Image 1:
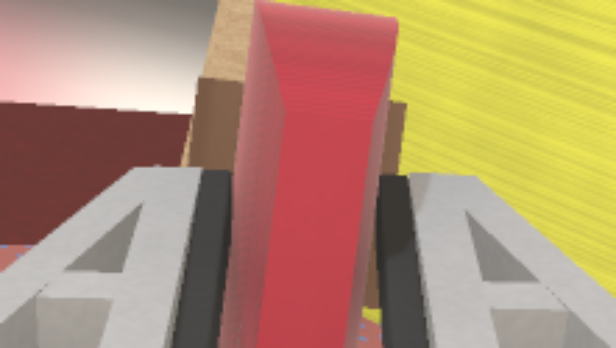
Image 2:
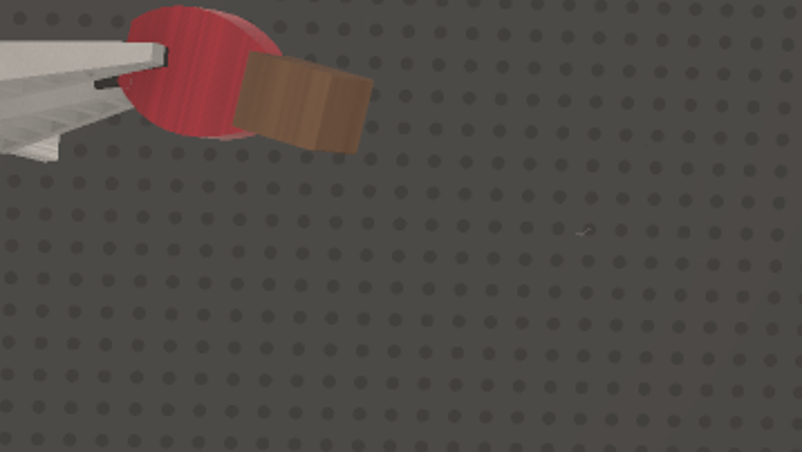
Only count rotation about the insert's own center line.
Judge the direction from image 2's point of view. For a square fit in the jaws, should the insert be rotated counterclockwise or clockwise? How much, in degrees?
6° clockwise
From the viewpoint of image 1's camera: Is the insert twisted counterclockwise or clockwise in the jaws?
Clockwise
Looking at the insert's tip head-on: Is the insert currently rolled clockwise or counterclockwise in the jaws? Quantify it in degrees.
6° counterclockwise
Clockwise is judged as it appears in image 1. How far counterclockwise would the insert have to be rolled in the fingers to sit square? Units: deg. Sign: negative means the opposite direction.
6
